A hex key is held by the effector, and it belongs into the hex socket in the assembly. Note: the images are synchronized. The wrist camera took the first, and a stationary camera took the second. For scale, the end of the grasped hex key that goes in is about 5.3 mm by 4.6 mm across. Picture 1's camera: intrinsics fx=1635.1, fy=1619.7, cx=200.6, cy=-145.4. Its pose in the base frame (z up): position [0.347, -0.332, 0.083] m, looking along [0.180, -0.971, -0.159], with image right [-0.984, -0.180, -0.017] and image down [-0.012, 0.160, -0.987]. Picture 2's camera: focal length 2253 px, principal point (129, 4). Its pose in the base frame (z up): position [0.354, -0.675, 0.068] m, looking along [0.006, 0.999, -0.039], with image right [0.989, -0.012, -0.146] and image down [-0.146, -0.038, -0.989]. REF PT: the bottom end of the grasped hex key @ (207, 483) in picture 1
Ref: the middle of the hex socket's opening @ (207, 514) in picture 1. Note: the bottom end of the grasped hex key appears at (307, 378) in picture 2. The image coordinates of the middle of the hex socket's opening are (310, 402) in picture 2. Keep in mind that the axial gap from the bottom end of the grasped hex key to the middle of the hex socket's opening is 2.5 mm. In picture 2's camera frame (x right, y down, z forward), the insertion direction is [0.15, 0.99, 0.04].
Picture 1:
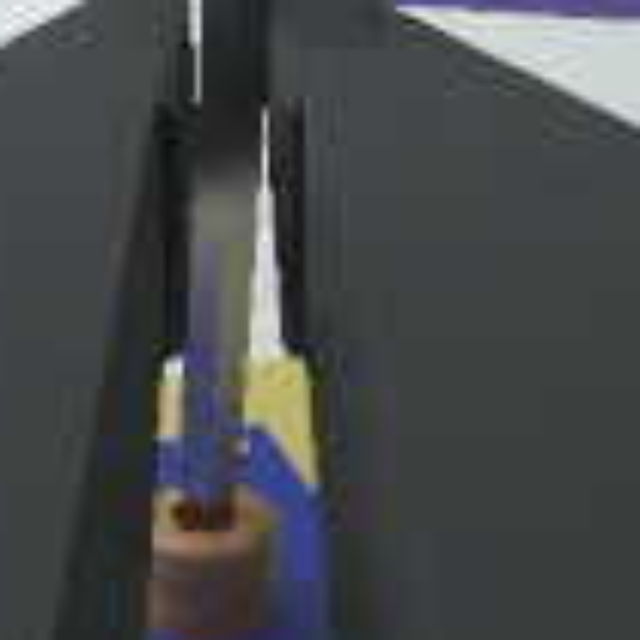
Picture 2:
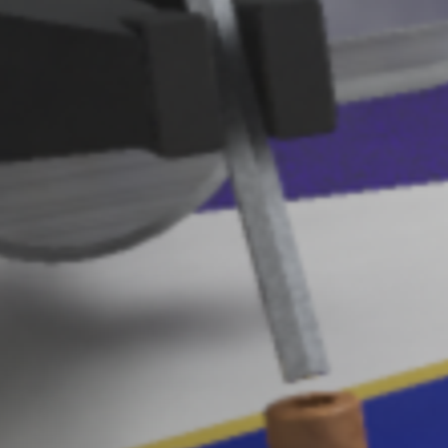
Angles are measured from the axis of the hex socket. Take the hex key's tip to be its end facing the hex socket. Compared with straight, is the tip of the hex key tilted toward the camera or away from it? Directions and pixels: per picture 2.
The tip is tilted 13° toward the camera.
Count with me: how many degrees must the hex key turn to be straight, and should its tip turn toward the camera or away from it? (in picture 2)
13 degrees, away from the camera.
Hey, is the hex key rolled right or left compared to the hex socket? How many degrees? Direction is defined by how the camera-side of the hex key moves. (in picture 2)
Hard to tell from this view: probably between 41° left and 7° left. I'd look again from closer, or from another side.
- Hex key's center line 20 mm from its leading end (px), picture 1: (220, 266)
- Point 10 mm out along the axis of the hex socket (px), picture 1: (205, 389)
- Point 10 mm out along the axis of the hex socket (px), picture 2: (297, 307)
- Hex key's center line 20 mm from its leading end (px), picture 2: (257, 193)
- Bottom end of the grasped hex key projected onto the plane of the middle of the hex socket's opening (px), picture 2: (311, 402)
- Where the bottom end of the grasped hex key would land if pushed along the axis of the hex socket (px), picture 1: (207, 514)
